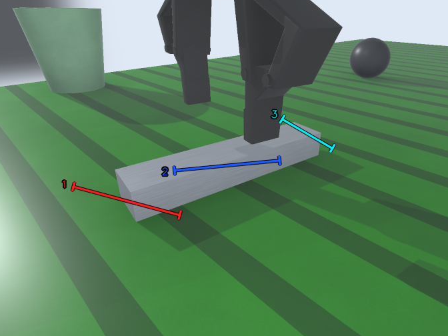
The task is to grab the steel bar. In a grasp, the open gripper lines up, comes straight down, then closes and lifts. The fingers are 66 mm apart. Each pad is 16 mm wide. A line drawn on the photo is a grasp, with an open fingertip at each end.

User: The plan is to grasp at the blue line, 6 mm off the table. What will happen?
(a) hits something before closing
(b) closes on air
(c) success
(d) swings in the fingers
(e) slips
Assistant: a
